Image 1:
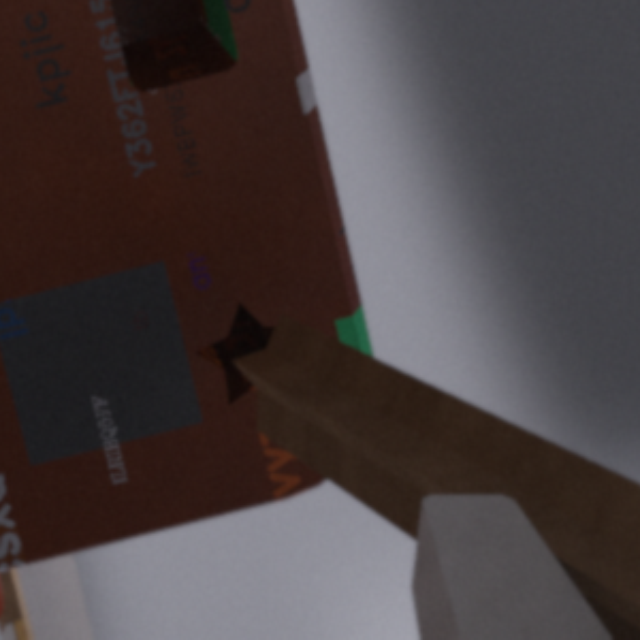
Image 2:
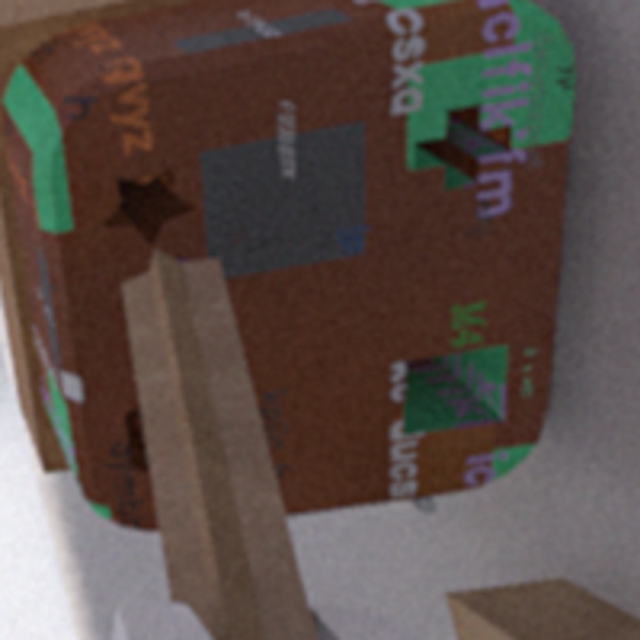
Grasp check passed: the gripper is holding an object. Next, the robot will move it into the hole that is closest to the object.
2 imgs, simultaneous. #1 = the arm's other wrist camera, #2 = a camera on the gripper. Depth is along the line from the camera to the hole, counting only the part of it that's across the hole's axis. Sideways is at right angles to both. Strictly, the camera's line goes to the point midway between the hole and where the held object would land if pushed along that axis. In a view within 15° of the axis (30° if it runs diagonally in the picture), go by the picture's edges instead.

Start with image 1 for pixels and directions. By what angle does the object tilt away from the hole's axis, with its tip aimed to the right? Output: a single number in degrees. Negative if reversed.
-16

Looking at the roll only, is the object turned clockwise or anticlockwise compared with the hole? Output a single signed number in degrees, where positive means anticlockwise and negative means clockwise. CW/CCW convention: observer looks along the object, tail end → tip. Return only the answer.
-15

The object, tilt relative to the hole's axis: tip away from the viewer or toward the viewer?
Away

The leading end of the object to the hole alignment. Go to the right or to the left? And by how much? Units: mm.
1.7 mm left

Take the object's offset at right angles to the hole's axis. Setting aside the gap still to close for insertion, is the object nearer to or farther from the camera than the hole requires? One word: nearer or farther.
nearer
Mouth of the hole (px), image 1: x=251, y=354
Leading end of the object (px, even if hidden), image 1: x=282, y=373
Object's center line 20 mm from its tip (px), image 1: x=401, y=442
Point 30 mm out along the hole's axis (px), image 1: x=364, y=566
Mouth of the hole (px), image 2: x=147, y=205
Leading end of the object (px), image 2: x=174, y=276
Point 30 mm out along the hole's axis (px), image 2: x=268, y=362
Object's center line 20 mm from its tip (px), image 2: x=206, y=431
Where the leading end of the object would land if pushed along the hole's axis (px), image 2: x=143, y=233
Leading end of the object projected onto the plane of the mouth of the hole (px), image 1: x=252, y=320
